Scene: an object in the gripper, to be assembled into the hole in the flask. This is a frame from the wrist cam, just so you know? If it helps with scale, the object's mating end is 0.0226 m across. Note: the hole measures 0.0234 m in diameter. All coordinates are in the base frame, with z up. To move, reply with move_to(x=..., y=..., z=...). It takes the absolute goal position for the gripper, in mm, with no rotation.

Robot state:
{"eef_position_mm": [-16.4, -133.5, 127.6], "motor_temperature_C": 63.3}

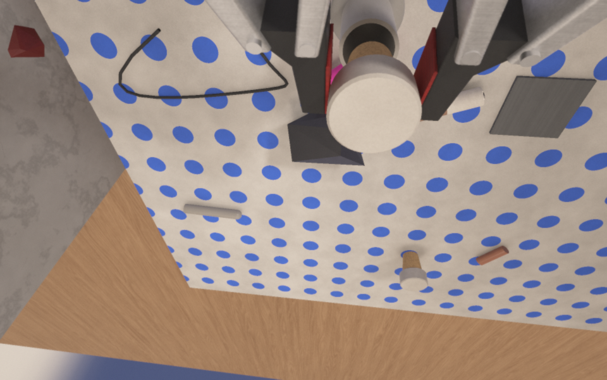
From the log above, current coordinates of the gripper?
[-16.4, -133.5, 127.6]

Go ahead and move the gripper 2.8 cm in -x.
move_to(x=-44.4, y=-133.5, z=127.6)
